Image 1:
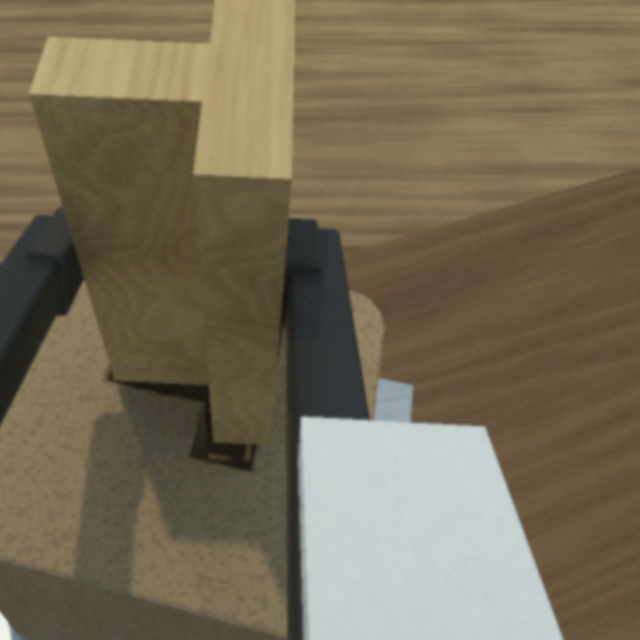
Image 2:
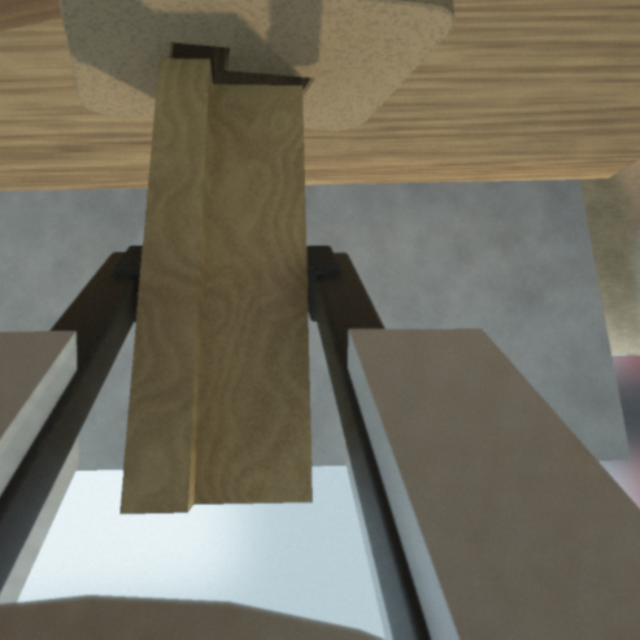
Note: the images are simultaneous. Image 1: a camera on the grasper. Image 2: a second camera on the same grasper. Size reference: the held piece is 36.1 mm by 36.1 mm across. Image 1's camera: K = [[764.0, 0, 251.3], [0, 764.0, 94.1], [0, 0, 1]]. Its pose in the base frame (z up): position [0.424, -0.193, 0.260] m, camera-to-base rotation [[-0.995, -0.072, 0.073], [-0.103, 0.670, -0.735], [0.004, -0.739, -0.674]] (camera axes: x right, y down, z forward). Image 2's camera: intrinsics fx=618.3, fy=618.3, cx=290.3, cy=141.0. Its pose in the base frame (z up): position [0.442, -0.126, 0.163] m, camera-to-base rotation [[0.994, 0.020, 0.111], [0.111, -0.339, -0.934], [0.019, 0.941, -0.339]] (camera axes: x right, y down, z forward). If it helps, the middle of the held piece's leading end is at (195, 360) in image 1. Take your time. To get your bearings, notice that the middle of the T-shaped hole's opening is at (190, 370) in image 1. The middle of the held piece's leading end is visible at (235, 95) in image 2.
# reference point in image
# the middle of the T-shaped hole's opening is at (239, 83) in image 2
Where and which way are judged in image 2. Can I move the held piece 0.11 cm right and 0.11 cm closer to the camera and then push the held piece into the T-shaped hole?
Not yet. Tilt the held piece's tail end 5 deg farther from the camera, pivoting on its tip. Turn it 10 deg clockwise, as seen from its tail end. Then make that move, and slide it straight in.
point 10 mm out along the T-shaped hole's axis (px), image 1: (188, 349)
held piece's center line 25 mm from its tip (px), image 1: (190, 309)
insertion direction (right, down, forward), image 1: [0.00, 0.74, 0.67]
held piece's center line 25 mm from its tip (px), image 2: (232, 180)
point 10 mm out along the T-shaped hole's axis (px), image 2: (239, 117)
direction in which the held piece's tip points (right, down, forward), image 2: [-0.01, -0.91, 0.42]
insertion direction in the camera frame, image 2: [-0.02, -0.94, 0.34]
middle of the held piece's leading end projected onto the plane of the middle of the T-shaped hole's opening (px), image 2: (235, 85)
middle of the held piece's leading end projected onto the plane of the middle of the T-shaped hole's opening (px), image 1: (196, 366)
